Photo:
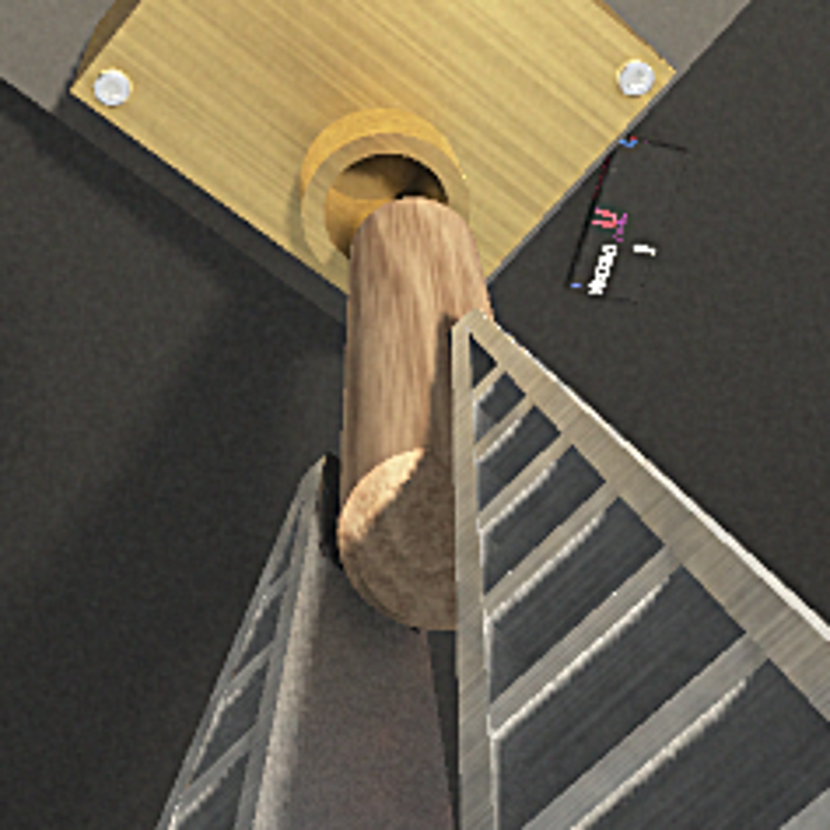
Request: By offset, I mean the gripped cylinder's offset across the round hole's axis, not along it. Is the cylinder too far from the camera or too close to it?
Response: Too far from the camera, by 5.6 mm.
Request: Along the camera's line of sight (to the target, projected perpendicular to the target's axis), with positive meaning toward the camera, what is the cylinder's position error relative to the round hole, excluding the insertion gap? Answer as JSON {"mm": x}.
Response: {"mm": -5.6}
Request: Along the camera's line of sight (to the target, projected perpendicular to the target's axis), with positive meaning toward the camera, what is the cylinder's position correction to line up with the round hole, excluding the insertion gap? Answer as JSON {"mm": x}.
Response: {"mm": 5.6}
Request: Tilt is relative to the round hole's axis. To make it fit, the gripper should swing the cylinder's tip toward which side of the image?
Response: Left
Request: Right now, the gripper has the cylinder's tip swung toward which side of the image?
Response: Right
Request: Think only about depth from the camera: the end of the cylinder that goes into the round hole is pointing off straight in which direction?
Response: Away from the camera
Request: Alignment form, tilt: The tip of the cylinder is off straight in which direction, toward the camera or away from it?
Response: The tip is off straight by 6° away from the camera.
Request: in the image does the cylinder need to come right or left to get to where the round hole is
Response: left
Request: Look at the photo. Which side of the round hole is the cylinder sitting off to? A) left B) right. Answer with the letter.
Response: B
